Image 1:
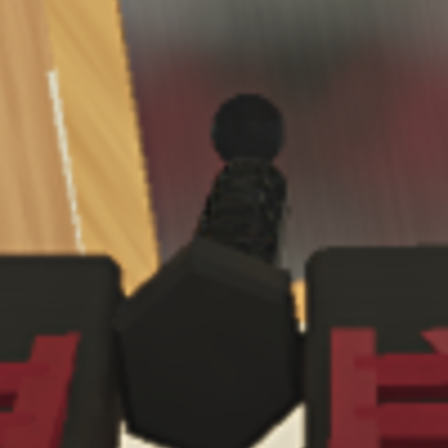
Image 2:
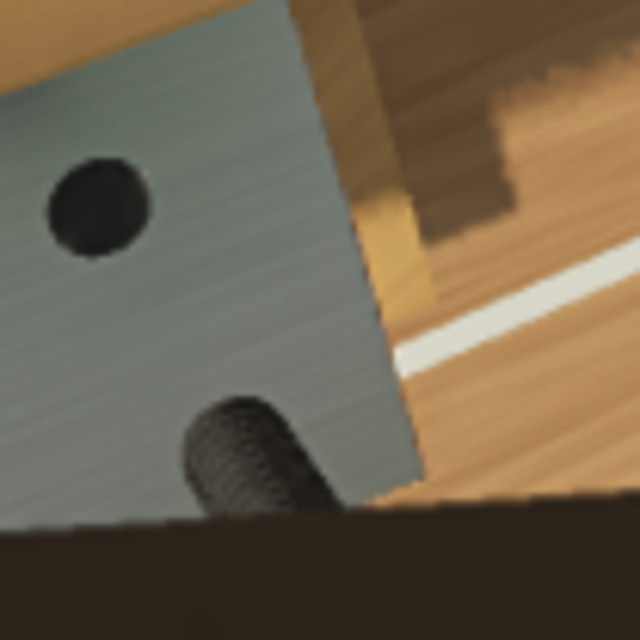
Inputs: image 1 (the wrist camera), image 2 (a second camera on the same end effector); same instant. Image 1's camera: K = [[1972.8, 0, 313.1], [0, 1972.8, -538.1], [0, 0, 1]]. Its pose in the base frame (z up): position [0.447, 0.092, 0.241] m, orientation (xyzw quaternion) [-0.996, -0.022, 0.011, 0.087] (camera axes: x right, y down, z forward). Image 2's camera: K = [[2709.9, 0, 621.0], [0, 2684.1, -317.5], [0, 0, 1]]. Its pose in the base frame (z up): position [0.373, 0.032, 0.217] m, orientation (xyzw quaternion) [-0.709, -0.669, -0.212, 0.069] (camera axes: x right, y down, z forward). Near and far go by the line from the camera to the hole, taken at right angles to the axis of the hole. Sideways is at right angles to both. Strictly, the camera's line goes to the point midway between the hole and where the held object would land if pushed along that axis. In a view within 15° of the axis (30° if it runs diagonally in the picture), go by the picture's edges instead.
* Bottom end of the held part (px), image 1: (250, 196)
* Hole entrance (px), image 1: (248, 132)
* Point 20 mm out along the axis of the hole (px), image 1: (235, 173)
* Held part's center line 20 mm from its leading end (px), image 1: (234, 258)
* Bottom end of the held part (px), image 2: (233, 445)
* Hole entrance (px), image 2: (99, 207)
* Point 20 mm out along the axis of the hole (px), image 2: (178, 337)
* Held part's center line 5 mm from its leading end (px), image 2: (259, 489)
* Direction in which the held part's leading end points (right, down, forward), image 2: [-0.39, -0.19, 0.90]
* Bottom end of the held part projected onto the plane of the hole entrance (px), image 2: (105, 232)
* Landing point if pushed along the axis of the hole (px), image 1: (267, 130)
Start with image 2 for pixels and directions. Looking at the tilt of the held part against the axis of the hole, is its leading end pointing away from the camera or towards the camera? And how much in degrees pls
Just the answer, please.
0.0°
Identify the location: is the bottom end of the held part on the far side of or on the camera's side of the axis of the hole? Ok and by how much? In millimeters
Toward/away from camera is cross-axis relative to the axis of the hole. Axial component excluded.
2 mm to the far side
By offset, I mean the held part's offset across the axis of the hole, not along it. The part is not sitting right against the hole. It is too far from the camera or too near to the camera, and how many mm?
Too far from the camera, by 2 mm.
